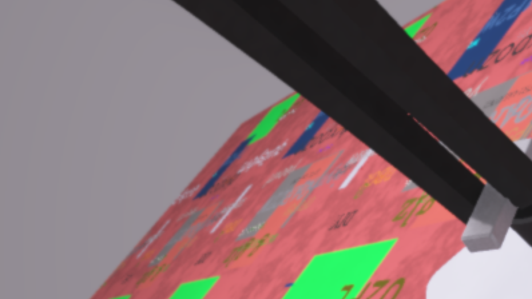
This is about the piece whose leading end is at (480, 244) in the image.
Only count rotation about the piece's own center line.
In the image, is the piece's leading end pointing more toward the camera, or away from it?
toward

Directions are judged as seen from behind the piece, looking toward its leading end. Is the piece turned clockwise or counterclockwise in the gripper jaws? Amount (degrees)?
18.3 deg counterclockwise

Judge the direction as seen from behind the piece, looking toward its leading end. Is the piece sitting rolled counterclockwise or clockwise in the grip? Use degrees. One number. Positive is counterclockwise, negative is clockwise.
18.3
